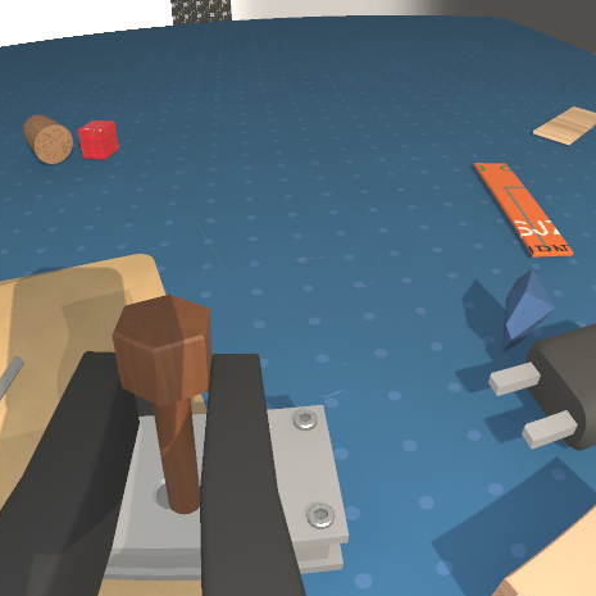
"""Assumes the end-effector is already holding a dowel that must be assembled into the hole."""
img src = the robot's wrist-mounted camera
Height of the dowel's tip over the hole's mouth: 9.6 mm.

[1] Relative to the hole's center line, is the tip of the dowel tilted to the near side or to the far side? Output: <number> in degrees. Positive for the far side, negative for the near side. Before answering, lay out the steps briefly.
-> If it were straight, the dowel would be seen about 33° from end-on
It's seen about 38° from end-on
Its top leans 38 - 33 = 5° to the far side, so its tip points to the near side
So: -5

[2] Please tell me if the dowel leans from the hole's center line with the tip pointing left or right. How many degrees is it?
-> 4 deg left

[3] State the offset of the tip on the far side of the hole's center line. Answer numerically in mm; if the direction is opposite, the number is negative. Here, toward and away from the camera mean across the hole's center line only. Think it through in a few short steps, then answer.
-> Tip at [184, 501], hole at [172, 492]
Gap along the axis ≈ 9.6 mm
Pushed straight in, it lands at [190, 523]
Its miss has a component of 33.9 px to the near side
Scale that way ≈ 3.53 px/mm
Offset = 33.9 / 3.53 = 9.6 mm
So: -9.6

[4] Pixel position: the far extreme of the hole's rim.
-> [169, 479]

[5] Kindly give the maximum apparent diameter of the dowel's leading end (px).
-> 33

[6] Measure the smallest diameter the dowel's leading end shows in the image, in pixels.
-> 24

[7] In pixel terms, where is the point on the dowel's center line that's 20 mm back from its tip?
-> [176, 439]

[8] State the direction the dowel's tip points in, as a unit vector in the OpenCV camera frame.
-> [0.02, 0.93, 0.37]

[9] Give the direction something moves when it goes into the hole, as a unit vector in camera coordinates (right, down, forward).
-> [0.06, 0.89, 0.46]

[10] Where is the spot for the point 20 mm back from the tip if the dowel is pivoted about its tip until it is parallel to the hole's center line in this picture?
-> [171, 446]
